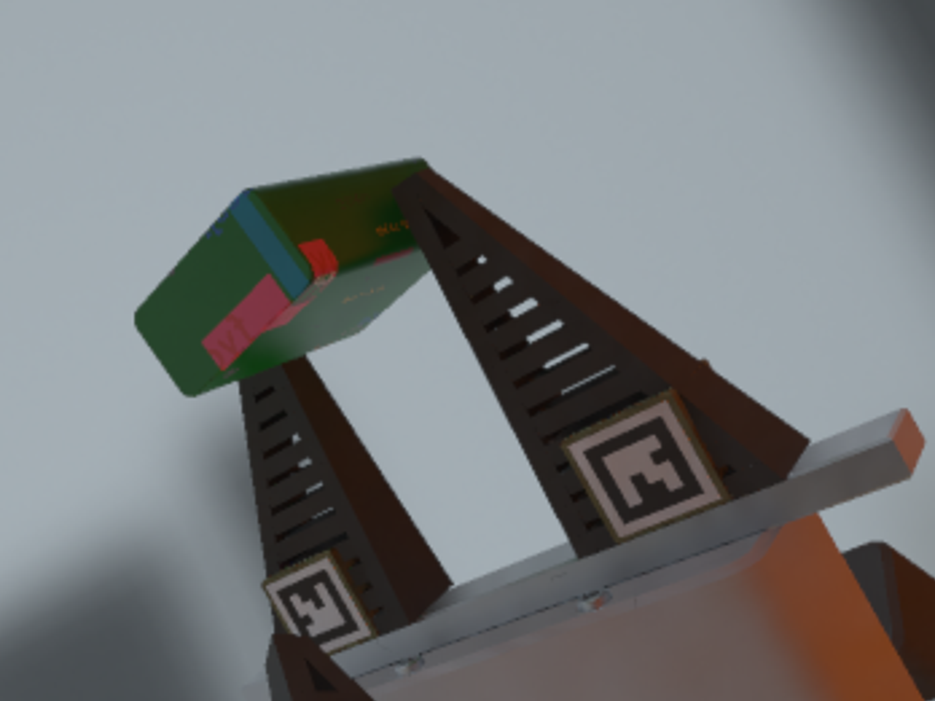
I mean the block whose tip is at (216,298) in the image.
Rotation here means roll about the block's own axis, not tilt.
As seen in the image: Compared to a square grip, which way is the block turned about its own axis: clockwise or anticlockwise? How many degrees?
anticlockwise, 9°
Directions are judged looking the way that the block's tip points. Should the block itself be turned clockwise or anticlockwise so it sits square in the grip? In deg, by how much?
anticlockwise, 9°
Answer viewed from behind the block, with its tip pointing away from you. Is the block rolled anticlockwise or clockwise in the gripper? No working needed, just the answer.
clockwise
